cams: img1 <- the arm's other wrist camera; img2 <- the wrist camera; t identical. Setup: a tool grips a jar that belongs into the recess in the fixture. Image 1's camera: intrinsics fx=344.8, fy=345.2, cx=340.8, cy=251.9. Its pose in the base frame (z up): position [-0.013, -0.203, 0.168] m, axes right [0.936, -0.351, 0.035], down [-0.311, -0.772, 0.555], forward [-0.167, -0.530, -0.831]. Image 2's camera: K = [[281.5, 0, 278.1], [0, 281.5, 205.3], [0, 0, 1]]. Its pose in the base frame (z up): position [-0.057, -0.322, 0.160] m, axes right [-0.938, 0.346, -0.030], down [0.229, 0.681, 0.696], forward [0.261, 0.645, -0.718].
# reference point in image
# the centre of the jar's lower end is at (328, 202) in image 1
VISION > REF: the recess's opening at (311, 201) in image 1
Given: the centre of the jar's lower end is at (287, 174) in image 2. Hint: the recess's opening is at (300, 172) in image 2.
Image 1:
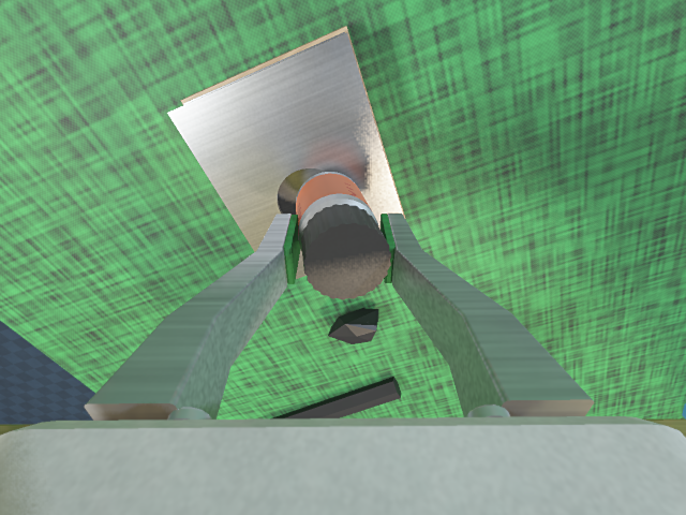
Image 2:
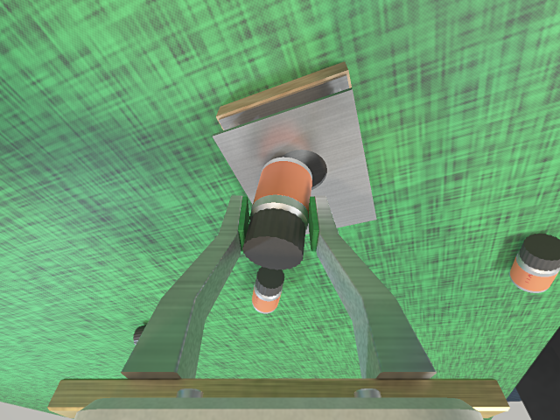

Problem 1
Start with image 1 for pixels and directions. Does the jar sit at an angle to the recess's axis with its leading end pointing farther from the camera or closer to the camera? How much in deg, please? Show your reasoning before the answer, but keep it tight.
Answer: Leading end at (328, 202)
30 mm back along its center line: (341, 242)
If it were straight, that would be at (328, 250)
The difference has a component of 8.2 px closer to the camera
At about 3.16 px/mm, that's 8.2 / 3.16 = 2.6 mm
Its back end leans asin(2.6 / 30) = 5° that way, so its leading end points farther from the camera
=> 5° farther
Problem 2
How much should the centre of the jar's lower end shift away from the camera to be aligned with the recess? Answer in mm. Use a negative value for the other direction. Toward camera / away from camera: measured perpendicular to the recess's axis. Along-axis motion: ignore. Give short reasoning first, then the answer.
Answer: Image 1: leading end at (328, 202), recess at (311, 201)
Image 2: leading end at (287, 174), recess at (300, 172)
Let g be the gap along the axis, d the offset away from image 1's camera, and s the offset to the right in image 1
s ≈ 5.9 mm
In image 1 it looks -0.3 mm out along the axis: 0.43 g + 0.9 d - 0.05 s = -0.3
In image 2 it looks 0.6 mm out along the axis: 0.61 g - 0.78 d - 0.13 s = 0.6
Solving: g = 1.4 mm, d = -0.7 mm
=> 0.7
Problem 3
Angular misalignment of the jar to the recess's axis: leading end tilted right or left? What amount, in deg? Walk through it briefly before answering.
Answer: Leading end at (328, 202)
30 mm back along its center line: (341, 242)
If it were straight, that would be at (328, 250)
The difference has a component of 11.9 px right
At about 3.74 px/mm, that's 11.9 / 3.74 = 3.2 mm
Its back end leans asin(3.2 / 30) = 6° that way, so its leading end points left
=> 6° left
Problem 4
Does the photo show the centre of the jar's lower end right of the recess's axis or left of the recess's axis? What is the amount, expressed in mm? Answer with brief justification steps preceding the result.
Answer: Leading end at (328, 202), recess at (311, 201)
Gap along the axis ≈ 1.4 mm
Pushed straight in, it lands at (328, 200)
Its miss has a component of 17.1 px right
Scale that way ≈ 2.91 px/mm
Offset = 17.1 / 2.91 = 5.9 mm
=> 5.9 mm right
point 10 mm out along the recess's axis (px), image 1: (310, 214)
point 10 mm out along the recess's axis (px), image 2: (301, 187)
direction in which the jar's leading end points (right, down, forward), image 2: [0.14, -0.74, 0.65]
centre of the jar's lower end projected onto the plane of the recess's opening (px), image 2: (287, 172)
